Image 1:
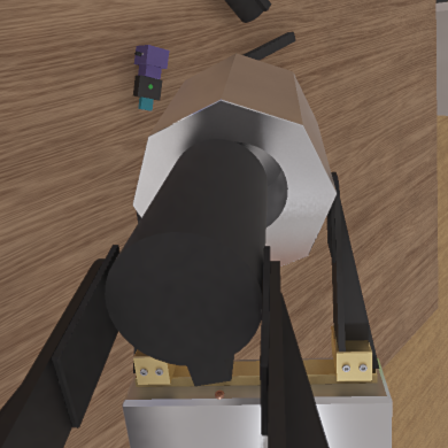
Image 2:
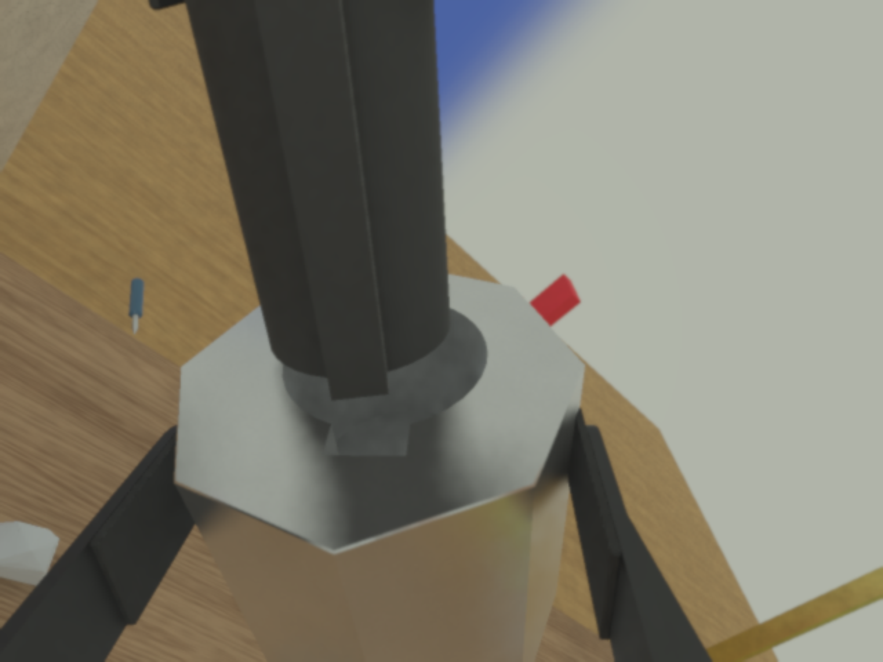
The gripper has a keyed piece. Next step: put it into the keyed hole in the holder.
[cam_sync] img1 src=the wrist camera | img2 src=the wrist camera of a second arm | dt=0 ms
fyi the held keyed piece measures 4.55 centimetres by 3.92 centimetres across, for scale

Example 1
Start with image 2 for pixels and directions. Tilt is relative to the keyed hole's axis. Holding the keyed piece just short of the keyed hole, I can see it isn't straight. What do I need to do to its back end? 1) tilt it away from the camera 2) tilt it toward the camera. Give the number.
2
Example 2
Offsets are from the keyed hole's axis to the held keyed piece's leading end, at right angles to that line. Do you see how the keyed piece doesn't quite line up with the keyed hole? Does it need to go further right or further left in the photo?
It needs to go further right.
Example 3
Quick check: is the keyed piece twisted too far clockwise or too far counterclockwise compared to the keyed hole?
counterclockwise
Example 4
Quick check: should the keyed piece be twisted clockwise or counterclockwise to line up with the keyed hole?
clockwise
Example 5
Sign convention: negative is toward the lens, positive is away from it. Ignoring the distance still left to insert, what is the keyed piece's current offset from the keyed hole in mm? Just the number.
6.1
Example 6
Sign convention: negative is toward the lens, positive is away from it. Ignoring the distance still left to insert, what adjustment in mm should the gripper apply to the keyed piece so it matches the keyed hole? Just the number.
-6.1
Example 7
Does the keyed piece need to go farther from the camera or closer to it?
Closer to the camera, by 6.1 mm.
